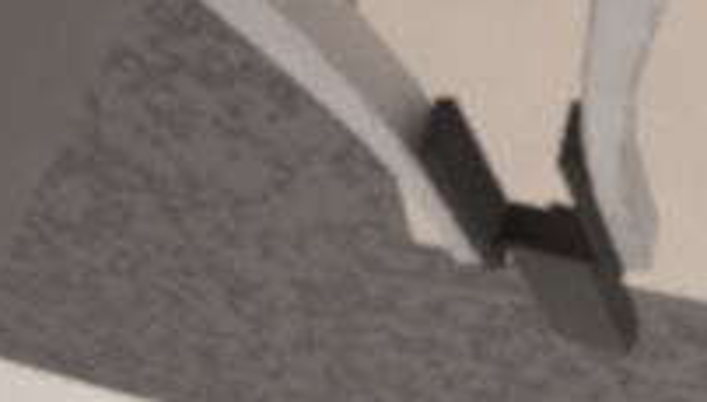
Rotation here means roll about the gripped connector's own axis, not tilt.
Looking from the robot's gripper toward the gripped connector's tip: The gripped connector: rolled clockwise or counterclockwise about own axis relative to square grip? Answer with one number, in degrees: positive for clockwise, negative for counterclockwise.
11.1
